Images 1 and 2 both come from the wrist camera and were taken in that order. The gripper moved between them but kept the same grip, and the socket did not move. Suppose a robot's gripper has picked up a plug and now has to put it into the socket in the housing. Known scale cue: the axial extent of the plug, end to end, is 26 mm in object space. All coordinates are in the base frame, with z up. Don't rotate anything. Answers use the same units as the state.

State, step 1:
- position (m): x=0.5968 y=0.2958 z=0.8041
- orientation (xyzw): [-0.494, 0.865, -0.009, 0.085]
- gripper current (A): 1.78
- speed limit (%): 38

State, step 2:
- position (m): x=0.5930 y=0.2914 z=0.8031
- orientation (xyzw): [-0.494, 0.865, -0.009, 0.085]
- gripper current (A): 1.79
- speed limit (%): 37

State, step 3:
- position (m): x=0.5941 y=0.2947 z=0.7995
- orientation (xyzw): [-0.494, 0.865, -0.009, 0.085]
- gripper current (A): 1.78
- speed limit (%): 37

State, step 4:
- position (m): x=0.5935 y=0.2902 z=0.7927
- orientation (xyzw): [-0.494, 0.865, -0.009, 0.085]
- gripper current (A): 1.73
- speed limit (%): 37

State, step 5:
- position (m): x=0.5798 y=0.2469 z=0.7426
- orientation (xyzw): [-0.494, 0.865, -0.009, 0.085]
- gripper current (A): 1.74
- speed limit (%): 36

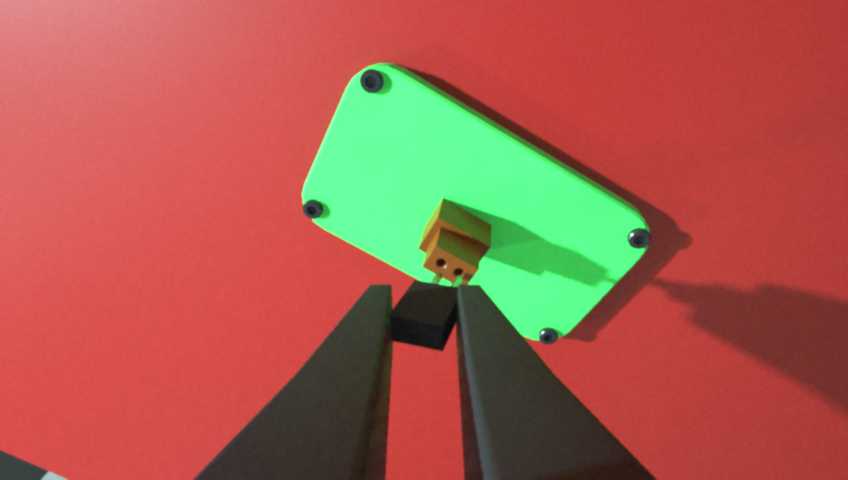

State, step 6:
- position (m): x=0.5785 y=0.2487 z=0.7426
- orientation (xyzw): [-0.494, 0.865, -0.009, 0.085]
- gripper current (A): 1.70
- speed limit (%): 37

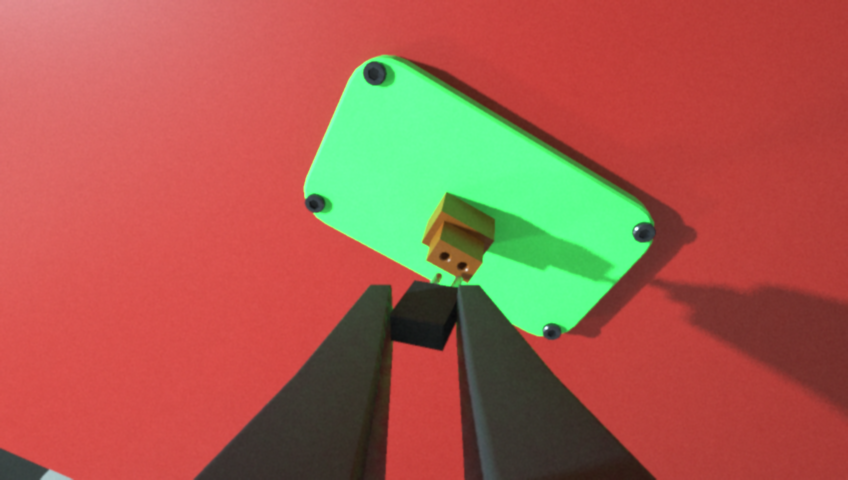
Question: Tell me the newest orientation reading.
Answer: [-0.494, 0.865, -0.009, 0.085]

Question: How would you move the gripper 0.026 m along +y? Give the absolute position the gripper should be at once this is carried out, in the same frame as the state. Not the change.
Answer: x=0.5785 y=0.2747 z=0.7426

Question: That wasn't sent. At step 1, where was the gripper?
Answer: x=0.5968 y=0.2958 z=0.8041

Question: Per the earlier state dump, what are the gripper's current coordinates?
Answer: x=0.5785 y=0.2487 z=0.7426
